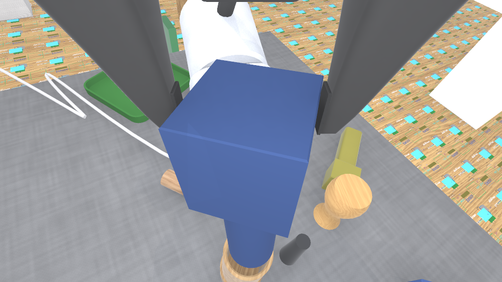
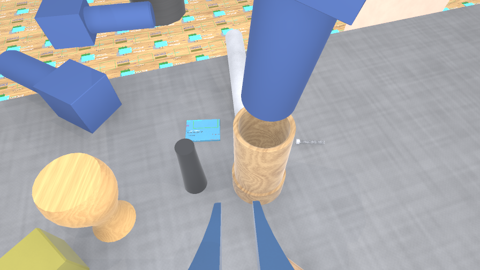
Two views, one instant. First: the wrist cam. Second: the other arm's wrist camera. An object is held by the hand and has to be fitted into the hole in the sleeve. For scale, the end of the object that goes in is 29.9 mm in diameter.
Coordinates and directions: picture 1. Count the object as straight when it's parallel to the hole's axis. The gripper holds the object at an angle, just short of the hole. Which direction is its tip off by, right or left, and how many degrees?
Right, 6 degrees
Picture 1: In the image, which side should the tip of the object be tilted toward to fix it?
Left
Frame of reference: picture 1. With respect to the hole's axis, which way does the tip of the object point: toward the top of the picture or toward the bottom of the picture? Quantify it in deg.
7° down
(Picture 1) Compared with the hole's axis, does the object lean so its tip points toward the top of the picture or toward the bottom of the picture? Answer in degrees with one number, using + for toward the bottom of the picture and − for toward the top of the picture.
7
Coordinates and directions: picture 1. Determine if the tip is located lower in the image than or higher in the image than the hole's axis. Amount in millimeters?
0.5 mm lower
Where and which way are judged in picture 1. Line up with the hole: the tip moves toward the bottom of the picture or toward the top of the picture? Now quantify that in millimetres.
0.5 mm up
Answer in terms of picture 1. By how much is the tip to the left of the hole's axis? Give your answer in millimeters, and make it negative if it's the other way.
0.4
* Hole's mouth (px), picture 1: [248, 251]
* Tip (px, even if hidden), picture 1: [251, 244]
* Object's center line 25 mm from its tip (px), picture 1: [251, 228]
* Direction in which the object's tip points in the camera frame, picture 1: [0.00, 0.69, 0.72]
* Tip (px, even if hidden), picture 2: [268, 99]
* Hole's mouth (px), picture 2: [264, 124]
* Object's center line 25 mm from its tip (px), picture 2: [277, 68]
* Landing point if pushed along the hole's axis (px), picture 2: [265, 124]
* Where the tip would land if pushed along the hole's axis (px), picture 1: [247, 252]
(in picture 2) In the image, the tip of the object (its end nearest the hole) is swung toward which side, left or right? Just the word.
left
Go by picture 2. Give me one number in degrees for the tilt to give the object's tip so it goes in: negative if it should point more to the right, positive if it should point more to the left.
-5°
